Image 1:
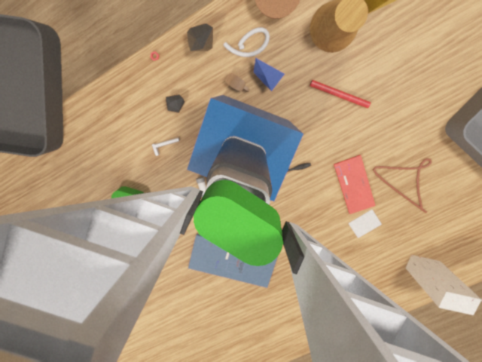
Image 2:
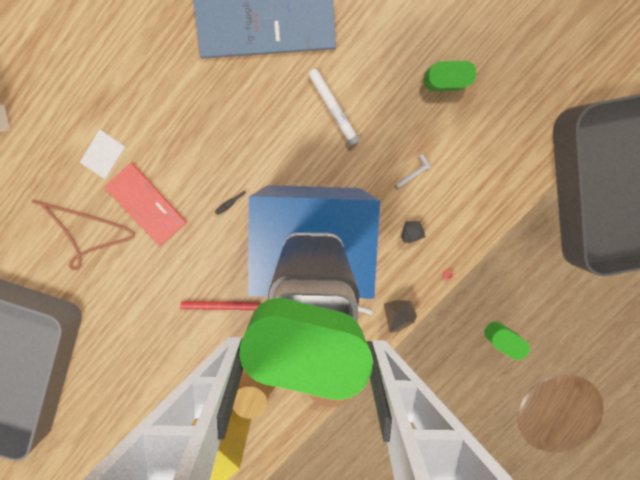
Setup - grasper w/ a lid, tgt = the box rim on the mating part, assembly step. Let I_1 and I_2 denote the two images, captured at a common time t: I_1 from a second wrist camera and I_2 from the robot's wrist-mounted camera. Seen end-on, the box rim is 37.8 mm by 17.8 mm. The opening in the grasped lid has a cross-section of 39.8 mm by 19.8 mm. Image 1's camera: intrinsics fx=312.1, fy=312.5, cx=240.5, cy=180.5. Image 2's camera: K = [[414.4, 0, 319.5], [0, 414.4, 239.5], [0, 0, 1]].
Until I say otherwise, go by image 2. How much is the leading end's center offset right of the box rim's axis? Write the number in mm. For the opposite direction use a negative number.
-2.9
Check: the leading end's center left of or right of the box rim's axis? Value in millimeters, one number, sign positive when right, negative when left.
-2.9
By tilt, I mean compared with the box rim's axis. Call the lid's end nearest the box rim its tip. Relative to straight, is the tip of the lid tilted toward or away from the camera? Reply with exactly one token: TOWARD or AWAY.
AWAY
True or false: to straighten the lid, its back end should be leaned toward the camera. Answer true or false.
false
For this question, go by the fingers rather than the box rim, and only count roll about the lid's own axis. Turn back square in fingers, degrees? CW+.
-13°
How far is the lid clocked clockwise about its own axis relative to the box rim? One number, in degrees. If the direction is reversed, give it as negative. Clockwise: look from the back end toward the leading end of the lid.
+13
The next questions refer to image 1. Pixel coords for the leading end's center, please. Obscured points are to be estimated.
(241, 211)
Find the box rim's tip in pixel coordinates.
(238, 196)
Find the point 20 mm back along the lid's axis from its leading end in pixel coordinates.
(238, 230)
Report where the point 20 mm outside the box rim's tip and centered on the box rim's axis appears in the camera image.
(236, 209)
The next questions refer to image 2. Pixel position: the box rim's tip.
(314, 313)
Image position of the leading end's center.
(306, 334)
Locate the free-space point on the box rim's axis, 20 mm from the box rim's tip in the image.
(314, 333)
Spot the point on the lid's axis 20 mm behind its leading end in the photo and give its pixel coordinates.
(306, 356)
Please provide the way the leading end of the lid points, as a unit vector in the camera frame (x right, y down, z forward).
[-0.03, -0.13, 0.99]
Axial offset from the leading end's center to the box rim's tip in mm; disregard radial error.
20.9 mm
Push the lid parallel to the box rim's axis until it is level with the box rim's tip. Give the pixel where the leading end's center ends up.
(307, 313)
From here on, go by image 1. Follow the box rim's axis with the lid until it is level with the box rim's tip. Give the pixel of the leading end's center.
(242, 197)
